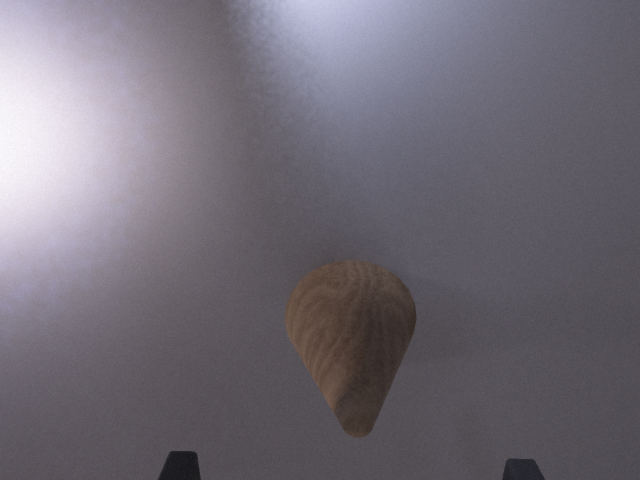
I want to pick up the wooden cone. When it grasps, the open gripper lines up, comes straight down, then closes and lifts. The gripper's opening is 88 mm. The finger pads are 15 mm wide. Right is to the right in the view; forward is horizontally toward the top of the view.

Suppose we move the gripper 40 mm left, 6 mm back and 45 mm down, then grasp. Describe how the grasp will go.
A finger hits the wooden cone on the way in.

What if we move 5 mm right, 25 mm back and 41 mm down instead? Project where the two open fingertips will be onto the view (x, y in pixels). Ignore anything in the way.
(248, 429) and (466, 433)

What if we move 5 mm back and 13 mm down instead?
(213, 449) and (483, 455)

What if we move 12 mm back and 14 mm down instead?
(216, 463) and (479, 469)
